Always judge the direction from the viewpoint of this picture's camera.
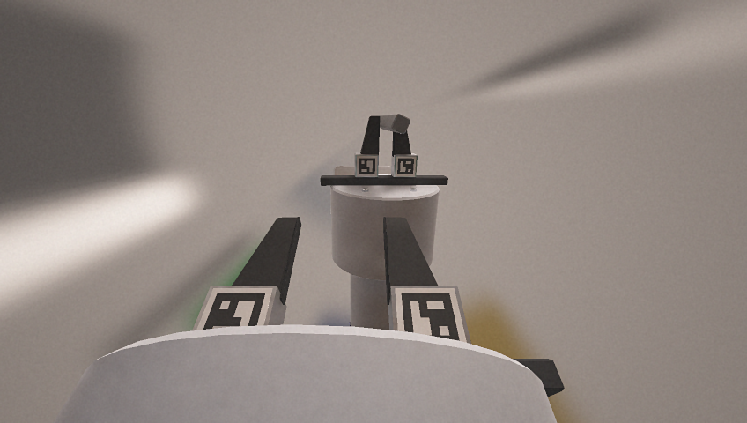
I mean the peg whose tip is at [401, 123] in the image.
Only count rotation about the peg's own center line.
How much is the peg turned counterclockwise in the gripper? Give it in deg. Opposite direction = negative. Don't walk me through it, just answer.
-23
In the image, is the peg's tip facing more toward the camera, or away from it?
Toward
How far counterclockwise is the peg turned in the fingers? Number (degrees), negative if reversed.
-23
